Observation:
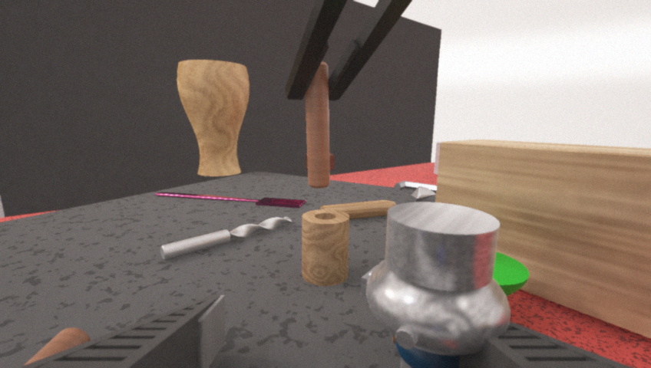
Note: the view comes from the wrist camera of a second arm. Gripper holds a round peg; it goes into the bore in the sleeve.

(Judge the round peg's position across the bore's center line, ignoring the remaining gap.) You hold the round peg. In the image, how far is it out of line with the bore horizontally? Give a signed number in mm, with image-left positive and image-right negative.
+3.0 mm

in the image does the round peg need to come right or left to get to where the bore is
right

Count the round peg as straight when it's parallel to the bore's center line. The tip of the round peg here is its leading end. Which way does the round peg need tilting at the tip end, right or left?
Left

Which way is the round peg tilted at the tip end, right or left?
Right

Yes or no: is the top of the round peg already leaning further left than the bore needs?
yes
